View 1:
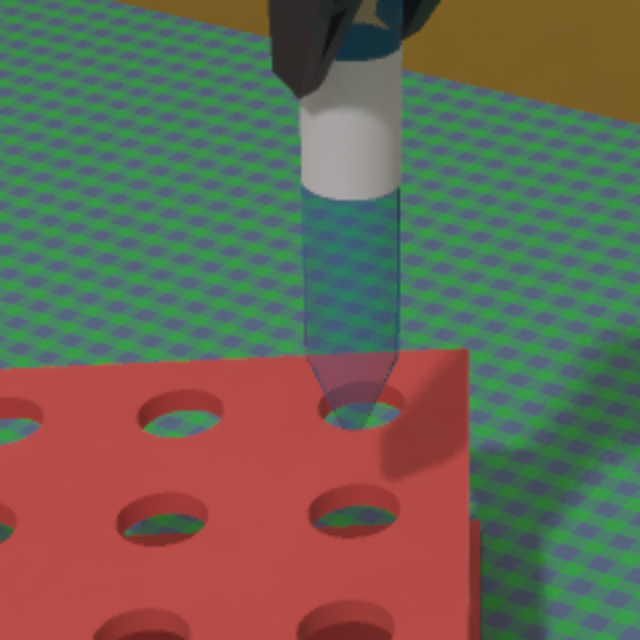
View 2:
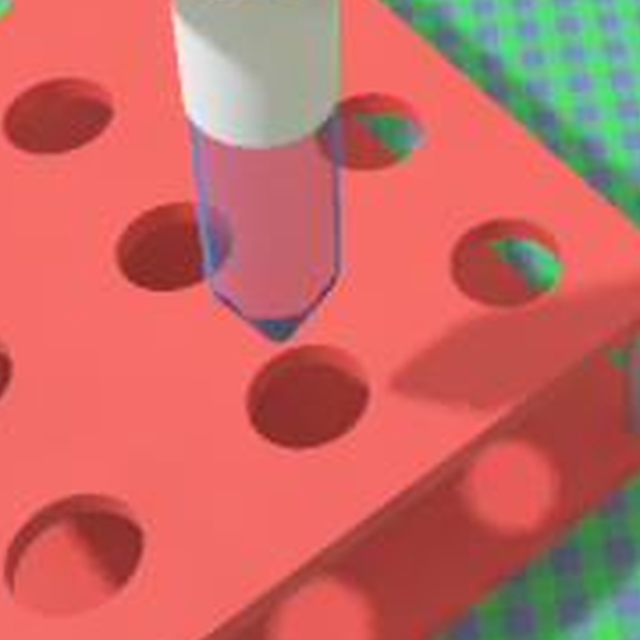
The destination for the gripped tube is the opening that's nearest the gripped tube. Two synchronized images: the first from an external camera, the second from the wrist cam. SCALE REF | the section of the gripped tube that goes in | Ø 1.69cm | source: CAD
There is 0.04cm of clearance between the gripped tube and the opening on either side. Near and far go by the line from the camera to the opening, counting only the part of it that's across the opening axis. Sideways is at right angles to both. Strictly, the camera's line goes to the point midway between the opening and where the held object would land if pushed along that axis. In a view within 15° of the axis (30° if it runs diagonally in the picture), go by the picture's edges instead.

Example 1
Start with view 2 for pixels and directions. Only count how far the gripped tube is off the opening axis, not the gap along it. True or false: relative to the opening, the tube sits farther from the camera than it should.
False
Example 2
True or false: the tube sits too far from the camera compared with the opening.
False
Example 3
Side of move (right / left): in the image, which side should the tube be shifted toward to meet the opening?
Right
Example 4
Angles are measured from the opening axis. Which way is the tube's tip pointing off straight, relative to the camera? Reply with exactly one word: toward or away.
away
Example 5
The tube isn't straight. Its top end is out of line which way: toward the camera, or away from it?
toward
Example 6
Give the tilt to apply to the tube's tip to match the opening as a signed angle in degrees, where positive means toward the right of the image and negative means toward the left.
+5°
